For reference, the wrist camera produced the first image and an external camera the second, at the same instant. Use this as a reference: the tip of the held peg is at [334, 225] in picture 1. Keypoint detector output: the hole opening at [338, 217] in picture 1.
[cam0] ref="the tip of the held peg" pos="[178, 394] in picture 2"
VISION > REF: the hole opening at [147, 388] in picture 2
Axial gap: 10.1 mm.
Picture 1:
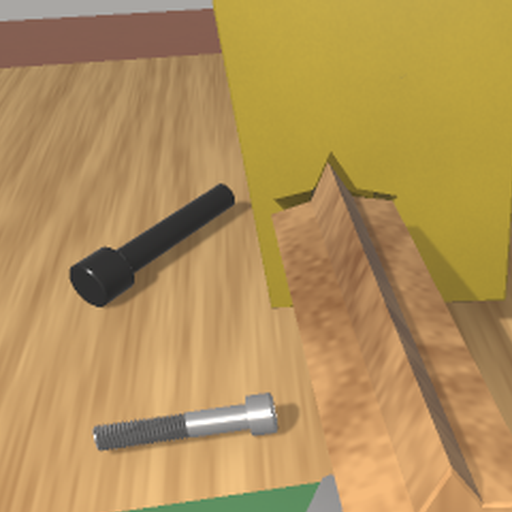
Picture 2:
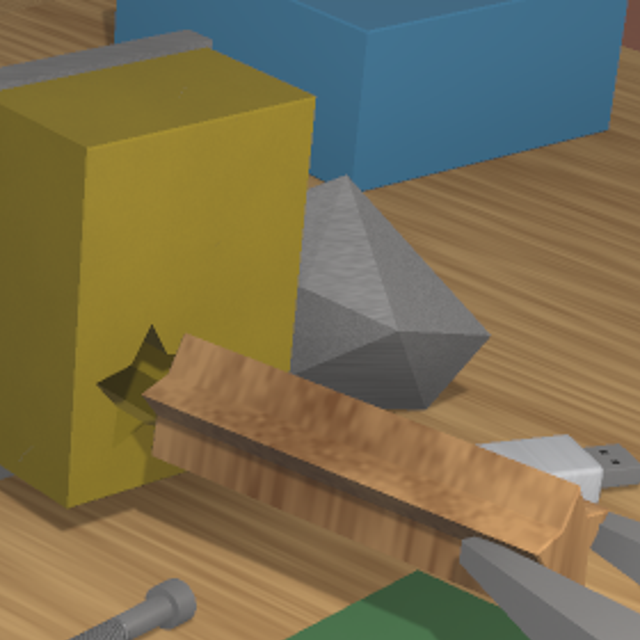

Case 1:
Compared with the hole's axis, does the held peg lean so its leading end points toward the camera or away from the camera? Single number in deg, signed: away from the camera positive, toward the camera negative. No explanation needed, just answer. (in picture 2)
-10

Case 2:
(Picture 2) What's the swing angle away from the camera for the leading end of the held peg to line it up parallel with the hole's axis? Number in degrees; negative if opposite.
10

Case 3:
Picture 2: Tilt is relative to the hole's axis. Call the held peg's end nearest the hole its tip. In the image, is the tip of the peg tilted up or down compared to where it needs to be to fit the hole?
down

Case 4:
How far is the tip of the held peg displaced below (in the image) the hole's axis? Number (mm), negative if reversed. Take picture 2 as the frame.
-2.3

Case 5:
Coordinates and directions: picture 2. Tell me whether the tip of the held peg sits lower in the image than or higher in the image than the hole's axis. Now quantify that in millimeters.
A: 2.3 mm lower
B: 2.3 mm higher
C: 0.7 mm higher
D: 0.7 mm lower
B

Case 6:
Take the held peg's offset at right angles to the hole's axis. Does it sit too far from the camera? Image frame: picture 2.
No.

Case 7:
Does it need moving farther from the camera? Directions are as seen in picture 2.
Yes.

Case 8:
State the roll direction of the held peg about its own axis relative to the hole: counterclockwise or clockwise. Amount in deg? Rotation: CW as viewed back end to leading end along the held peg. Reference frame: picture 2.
0 degrees

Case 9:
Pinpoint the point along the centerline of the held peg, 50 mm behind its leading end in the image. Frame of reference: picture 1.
[380, 353]

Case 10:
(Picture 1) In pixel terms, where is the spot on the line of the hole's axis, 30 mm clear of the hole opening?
[331, 284]

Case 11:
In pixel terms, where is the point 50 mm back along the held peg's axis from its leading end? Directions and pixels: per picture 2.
[375, 473]

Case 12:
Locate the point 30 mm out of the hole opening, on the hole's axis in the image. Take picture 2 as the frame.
[239, 442]

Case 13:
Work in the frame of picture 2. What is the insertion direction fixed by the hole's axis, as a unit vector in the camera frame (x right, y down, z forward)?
[-0.61, -0.43, 0.67]

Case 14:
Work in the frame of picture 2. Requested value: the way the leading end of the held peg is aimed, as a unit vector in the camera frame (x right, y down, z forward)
[-0.76, -0.36, 0.54]

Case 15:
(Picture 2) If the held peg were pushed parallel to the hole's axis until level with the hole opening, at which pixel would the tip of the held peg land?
[148, 376]

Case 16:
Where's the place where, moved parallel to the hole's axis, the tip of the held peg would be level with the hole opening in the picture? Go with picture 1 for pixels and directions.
[336, 205]

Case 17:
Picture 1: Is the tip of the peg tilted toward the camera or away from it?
away

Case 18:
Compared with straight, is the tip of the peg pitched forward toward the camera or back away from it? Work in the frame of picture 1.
The tip is pitched back away from the camera.

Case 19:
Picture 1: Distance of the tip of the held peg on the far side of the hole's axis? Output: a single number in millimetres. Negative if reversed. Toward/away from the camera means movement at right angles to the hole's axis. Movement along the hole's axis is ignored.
-2.8

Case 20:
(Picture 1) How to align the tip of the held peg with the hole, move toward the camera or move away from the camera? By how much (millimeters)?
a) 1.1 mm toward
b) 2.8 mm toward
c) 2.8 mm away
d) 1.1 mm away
c
